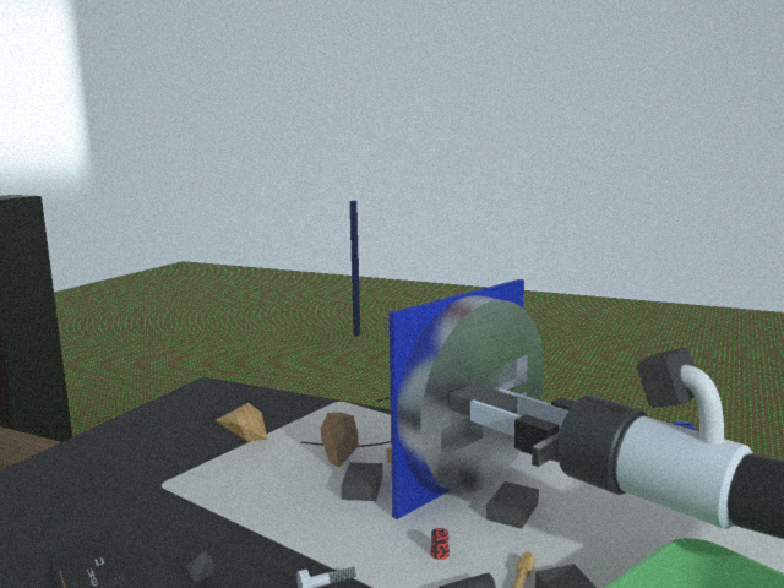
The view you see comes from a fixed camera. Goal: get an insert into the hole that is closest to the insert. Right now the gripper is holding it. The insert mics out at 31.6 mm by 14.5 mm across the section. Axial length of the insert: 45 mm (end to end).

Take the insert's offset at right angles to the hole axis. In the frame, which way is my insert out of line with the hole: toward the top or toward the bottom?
bottom
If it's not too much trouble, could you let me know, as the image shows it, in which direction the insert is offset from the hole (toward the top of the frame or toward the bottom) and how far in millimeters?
Toward the bottom of the frame, 2 mm
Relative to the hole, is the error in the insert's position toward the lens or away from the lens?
Toward the lens
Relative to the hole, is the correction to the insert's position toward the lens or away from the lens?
Away from the lens
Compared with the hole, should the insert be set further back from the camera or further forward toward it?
Further back
